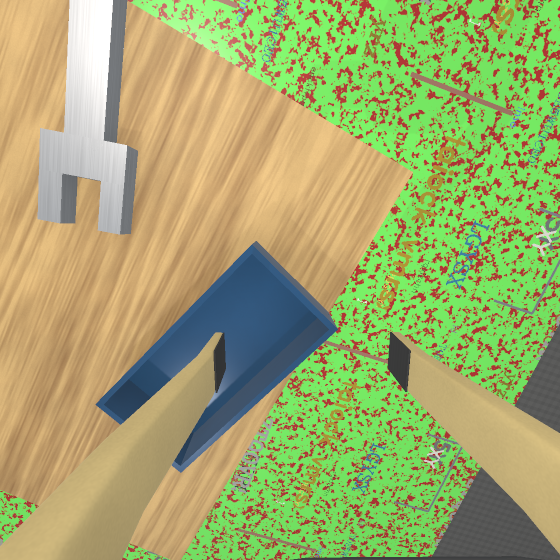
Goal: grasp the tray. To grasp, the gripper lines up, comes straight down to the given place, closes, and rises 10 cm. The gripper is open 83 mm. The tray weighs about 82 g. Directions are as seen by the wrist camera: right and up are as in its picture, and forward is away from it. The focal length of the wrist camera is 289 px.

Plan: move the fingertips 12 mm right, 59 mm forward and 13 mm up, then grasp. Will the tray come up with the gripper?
Yes.
